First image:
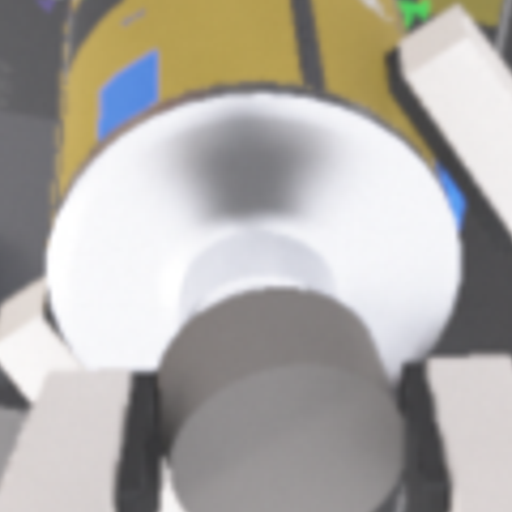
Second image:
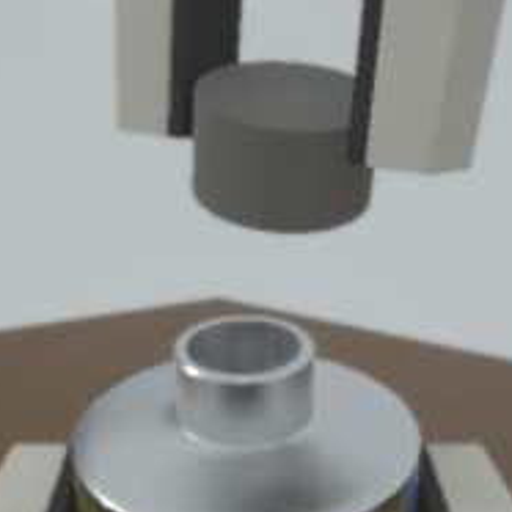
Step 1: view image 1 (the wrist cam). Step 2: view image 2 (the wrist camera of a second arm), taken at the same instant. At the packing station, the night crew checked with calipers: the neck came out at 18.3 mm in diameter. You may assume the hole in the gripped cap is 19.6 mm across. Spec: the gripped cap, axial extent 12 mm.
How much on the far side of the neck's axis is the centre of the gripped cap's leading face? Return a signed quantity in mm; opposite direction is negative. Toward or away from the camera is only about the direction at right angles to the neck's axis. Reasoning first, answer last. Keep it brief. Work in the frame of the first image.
The first image: leading end at (267, 378), neck at (261, 348)
The second image: leading end at (281, 193), neck at (243, 346)
Let g be the gap along the axis, d the offset away from the first image's camera, and s the offset to the right in the first image
s ≈ 0.3 mm
In the first image it looks 2.9 mm out along the axis: 0.6 g + 0.8 d = 2.9
In the second image it looks 18.7 mm out along the axis: 0.89 g - 0.39 d - 0.25 s = 18.7
Solving: g = 17.1 mm, d = -9.2 mm
Answer: -9.2

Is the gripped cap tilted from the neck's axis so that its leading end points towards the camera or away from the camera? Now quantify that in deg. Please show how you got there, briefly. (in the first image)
Leading end at (267, 378)
10 mm back along its center line: (284, 444)
If it were straight, that would be at (273, 443)
The difference has a component of 2.1 px away from the camera
At about 8.22 px/mm, that's 2.1 / 8.22 = 0.3 mm
Its tail end leans asin(0.3 / 10) = 2° that way, so its leading end points towards the camera
Answer: towards, 2 degrees

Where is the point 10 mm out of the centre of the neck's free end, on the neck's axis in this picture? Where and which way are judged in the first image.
(266, 406)

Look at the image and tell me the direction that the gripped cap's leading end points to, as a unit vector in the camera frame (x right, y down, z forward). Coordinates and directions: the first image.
[-0.18, -0.66, 0.73]

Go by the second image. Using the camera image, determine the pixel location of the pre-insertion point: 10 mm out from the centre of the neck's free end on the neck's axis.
(241, 273)

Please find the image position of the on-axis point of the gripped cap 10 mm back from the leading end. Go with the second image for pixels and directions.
(287, 114)

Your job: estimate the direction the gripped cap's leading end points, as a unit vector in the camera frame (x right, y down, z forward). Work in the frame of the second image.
[-0.06, 0.75, 0.66]

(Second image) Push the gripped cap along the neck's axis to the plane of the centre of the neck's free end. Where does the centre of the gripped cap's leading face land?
(281, 318)

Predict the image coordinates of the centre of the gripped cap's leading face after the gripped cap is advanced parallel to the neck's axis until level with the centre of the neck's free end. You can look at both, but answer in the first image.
(258, 278)
